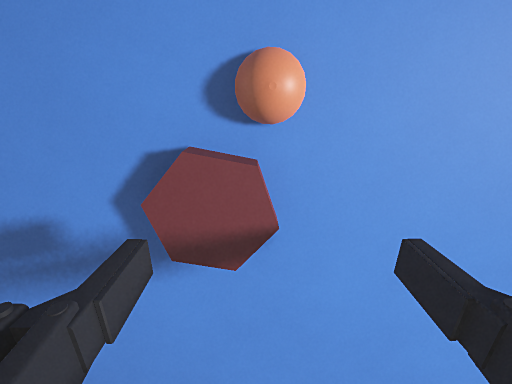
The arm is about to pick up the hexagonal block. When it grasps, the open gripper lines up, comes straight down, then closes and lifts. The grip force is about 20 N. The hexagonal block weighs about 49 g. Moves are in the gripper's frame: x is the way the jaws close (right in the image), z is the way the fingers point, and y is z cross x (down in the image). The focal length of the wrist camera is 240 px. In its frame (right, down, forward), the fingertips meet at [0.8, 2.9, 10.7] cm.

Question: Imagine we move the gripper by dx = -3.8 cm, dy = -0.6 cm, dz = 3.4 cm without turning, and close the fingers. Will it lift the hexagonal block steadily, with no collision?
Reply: Yes.

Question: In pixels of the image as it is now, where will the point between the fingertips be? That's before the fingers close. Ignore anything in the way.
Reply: [202, 211]
